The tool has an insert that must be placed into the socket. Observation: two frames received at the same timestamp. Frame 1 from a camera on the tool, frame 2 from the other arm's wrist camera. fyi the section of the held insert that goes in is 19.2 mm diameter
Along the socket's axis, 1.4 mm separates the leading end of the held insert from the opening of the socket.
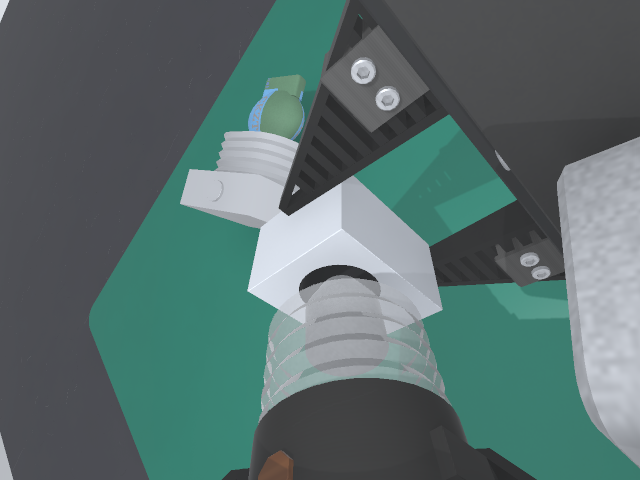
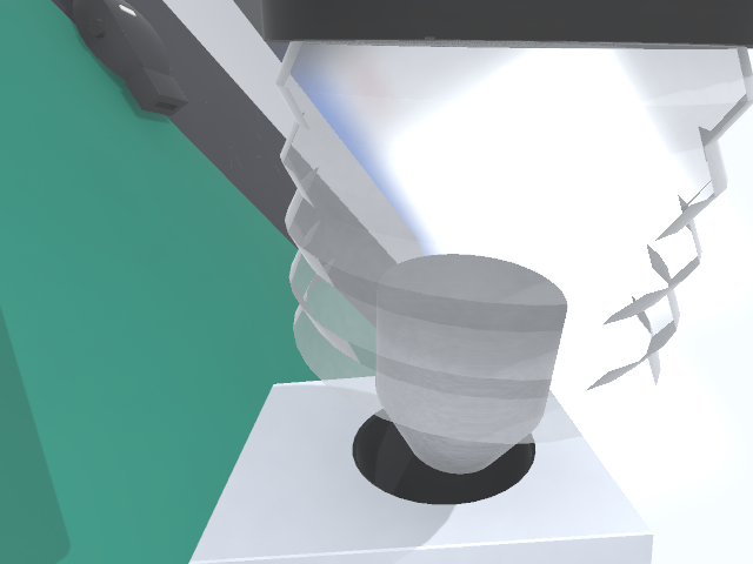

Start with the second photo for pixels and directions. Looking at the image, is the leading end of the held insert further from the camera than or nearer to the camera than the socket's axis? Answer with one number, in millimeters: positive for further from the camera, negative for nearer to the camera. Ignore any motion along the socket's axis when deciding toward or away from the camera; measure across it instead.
-1.5
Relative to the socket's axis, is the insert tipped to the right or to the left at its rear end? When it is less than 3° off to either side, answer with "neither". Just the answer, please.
Right
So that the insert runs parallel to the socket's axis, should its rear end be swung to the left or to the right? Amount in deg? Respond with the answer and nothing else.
Left, 7°
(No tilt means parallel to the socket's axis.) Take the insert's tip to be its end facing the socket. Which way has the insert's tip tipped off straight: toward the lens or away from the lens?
Away from the lens, by 10°.
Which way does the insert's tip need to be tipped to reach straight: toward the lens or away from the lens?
Toward the lens, by 10°.
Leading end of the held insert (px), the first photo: [340, 291]
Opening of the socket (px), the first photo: [339, 291]
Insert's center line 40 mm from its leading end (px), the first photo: [355, 429]
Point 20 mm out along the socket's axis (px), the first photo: [339, 357]
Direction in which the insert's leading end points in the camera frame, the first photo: [-0.03, -0.54, 0.84]
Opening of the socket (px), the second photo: [441, 439]
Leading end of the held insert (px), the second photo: [452, 437]
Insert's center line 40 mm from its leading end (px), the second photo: [492, 86]
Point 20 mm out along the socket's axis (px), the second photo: [431, 290]
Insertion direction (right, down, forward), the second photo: [0.09, 0.96, 0.26]
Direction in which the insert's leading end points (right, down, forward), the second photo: [-0.01, 0.90, 0.44]
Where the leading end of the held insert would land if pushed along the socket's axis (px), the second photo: [453, 446]
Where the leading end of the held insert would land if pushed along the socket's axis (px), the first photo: [340, 287]
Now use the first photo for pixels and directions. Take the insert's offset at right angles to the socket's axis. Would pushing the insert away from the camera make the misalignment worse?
No
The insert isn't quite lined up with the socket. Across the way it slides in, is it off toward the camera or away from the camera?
toward
